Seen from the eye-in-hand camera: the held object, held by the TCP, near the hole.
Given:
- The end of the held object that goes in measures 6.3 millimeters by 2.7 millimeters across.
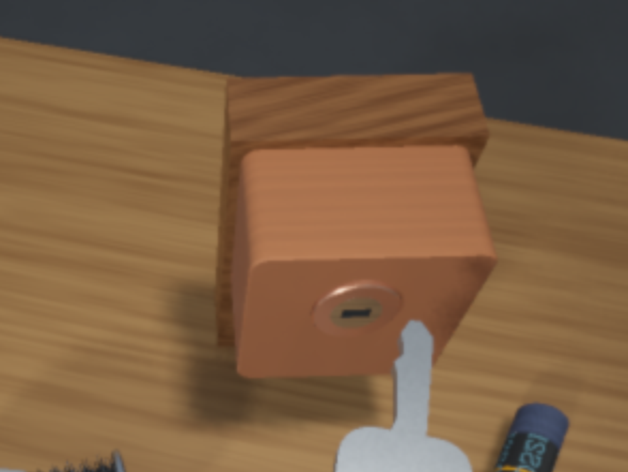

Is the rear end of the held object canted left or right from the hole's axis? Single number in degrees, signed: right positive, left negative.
-13
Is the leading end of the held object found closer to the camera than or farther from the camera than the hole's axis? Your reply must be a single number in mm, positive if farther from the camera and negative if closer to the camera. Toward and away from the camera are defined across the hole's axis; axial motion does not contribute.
-32.5
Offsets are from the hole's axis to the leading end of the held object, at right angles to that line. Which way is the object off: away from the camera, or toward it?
toward
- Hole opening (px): (356,313)
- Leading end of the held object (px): (413,325)
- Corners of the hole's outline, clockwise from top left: (342,309), (372,308), (368,317), (340,317)
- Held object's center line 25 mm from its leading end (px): (402,452)
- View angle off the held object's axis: 54 deg
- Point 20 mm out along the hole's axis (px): (367,386)
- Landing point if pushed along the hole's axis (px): (390,208)
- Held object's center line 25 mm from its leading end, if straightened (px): (439,455)
